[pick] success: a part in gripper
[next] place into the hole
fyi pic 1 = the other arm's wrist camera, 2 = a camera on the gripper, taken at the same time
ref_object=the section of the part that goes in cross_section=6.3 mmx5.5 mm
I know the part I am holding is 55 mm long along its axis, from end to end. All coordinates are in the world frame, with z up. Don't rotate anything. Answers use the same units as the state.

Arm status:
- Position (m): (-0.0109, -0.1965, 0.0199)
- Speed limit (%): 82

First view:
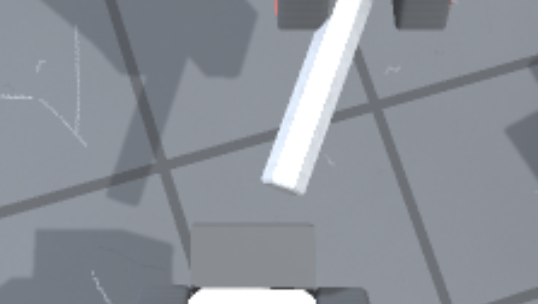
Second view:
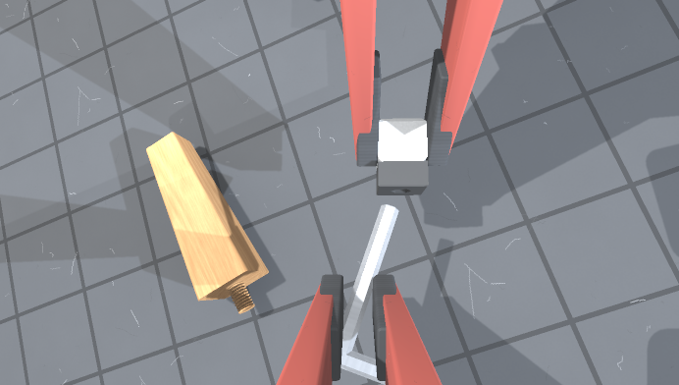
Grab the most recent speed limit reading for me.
82%
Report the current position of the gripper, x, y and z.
(-0.0109, -0.1965, 0.0199)
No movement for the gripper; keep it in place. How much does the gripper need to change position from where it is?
(0.0000, 0.0000, 0.0000)
